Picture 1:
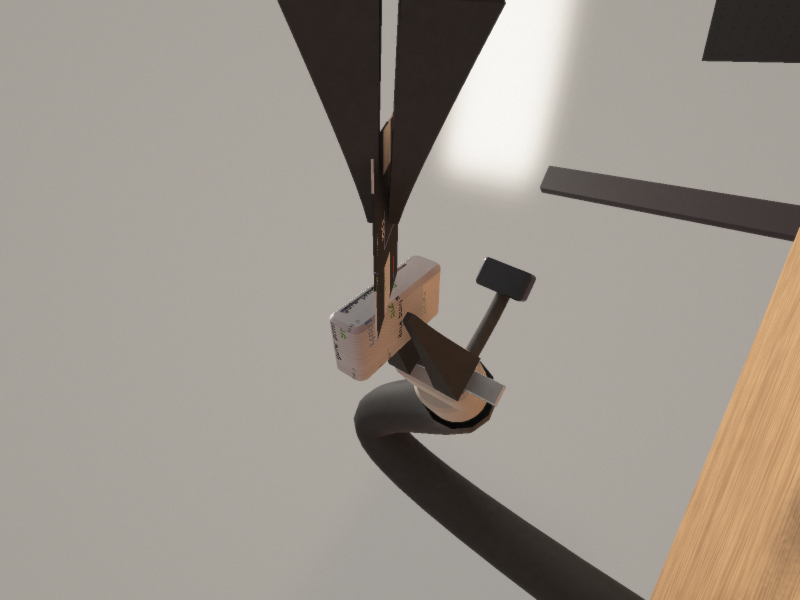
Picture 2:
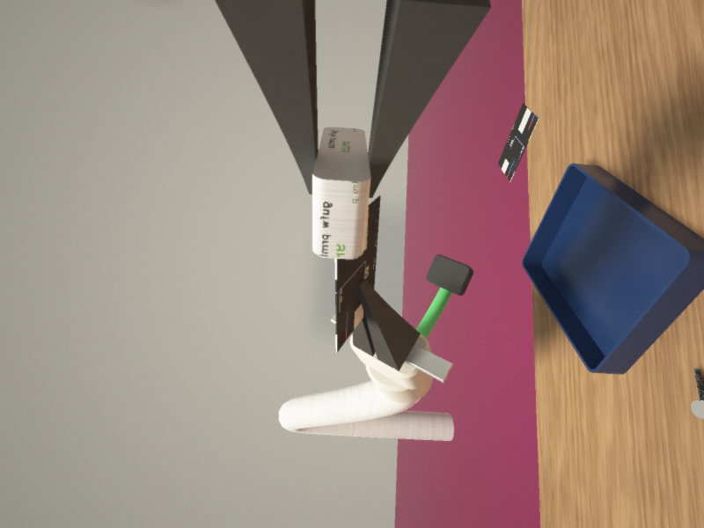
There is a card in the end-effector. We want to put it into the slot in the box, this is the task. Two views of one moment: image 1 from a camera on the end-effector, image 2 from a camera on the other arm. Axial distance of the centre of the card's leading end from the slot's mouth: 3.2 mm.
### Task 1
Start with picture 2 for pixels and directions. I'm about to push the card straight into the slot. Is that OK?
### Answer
No. Swing the card's tail end 3 degrees left, pivoting on its leading end. Twist it 28 degrees clockwise, as seen from its tail end. Shift the card 17.2 mm left and 11.6 mm towards the camera. Then slide it straight in.
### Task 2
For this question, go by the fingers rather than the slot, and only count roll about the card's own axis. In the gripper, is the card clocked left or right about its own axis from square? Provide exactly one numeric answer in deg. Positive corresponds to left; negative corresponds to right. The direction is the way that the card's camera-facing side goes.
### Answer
-10
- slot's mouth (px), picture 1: x=375, y=286
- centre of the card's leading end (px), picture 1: x=387, y=303
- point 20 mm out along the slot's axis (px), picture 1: x=373, y=254
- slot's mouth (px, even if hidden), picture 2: x=327, y=215
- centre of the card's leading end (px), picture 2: x=360, y=212
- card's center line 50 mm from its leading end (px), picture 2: x=357, y=284
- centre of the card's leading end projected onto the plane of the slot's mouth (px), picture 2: x=360, y=207
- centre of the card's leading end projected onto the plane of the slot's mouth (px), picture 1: x=387, y=308
